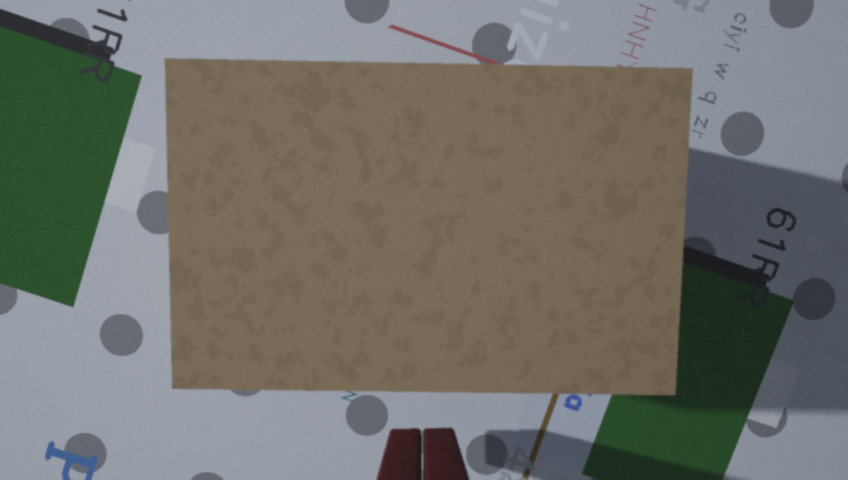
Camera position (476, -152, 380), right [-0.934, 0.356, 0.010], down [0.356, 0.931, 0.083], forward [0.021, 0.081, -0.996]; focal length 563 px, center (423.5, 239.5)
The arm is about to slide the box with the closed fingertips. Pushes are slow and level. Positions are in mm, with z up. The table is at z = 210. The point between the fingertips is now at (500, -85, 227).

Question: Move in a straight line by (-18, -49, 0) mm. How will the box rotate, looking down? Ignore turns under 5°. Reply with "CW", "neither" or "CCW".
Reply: neither
